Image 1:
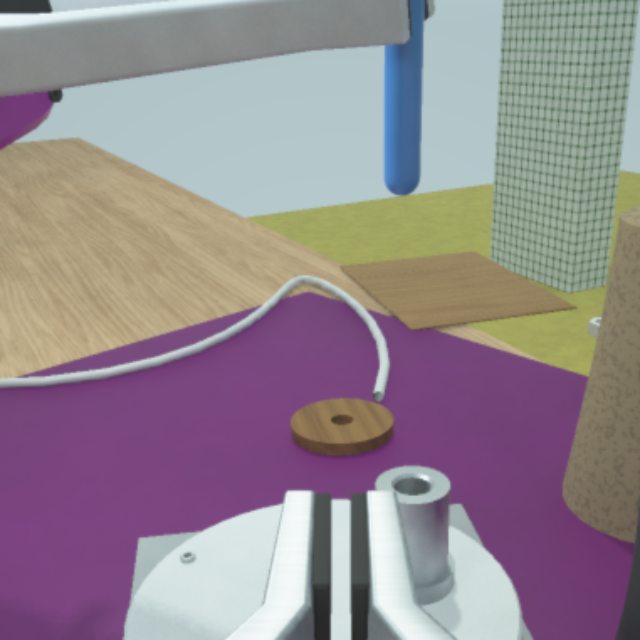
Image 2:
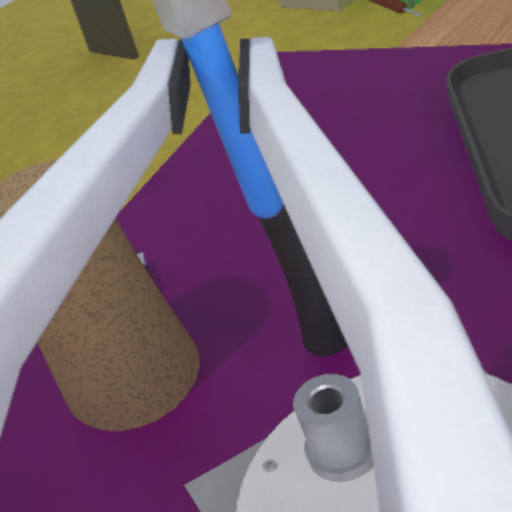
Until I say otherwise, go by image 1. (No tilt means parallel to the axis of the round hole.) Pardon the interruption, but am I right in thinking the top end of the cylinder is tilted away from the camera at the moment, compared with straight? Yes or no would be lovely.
Yes

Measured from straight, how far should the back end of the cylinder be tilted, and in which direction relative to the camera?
3°, toward the camera

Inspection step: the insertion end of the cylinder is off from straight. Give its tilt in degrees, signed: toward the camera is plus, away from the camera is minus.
3°

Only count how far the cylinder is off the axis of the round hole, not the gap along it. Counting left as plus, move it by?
-3 mm

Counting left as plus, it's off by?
3 mm

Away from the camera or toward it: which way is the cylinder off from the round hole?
toward
